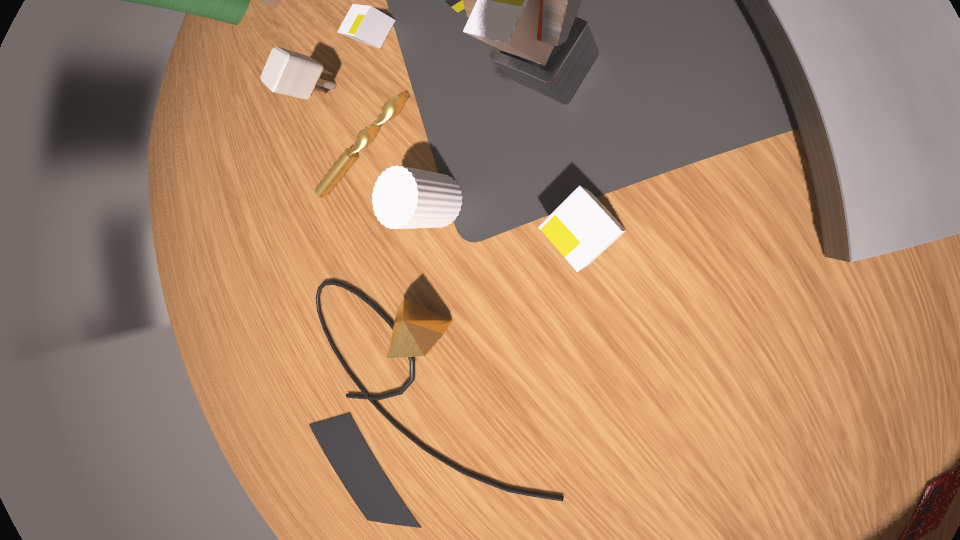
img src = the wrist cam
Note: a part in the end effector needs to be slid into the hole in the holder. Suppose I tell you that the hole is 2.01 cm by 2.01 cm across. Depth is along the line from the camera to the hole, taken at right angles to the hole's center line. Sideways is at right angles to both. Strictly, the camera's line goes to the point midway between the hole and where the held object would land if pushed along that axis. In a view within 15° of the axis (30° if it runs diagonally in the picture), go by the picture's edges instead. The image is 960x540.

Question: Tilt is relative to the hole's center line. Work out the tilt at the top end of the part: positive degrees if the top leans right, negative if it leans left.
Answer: -13°

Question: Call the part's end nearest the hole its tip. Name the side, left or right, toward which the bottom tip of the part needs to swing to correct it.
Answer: left

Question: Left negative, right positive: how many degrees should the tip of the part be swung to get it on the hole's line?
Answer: -13°

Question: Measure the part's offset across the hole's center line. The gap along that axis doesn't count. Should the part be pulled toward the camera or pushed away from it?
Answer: pushed

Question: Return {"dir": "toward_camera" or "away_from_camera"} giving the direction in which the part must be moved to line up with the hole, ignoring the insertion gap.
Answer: {"dir": "away_from_camera"}

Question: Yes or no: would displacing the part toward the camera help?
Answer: No
